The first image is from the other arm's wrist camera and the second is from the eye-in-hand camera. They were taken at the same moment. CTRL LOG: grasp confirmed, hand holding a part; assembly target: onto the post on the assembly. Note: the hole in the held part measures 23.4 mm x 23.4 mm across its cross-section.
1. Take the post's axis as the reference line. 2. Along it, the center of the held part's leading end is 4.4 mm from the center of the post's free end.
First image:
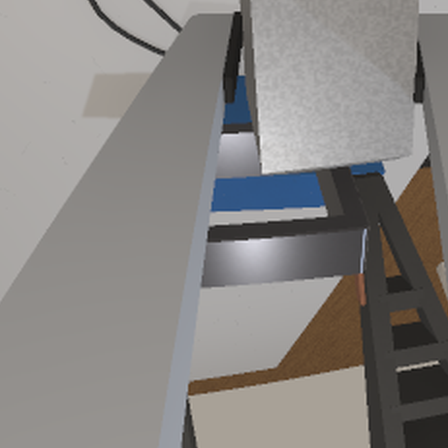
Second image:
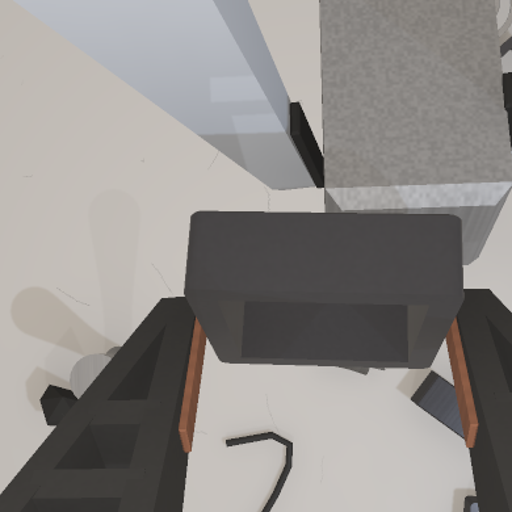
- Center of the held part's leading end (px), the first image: (257, 174)
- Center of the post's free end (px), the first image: (324, 132)
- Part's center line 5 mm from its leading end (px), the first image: (257, 198)
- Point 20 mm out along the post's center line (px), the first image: (326, 226)
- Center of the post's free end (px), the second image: (410, 240)
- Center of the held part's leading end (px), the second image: (325, 264)
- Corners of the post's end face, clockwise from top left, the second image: (341, 210), (495, 205), (468, 265), (340, 268)
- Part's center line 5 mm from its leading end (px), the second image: (324, 301)
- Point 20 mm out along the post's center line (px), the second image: (419, 386)
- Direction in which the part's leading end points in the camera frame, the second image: [0.05, -0.96, 0.29]
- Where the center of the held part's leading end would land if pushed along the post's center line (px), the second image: (324, 233)
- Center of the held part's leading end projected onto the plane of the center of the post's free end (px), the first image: (255, 151)
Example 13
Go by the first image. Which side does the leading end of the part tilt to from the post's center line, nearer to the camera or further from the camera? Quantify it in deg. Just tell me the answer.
0°
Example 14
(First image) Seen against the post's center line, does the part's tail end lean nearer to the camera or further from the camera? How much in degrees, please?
0°
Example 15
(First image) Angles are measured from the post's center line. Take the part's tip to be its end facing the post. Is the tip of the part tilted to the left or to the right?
The tip is tilted to the right.
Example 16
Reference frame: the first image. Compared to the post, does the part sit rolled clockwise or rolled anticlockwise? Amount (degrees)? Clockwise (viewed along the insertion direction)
0°
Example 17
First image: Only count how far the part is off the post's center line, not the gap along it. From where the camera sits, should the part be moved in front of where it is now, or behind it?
behind
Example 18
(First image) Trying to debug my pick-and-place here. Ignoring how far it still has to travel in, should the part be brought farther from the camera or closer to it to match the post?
Farther
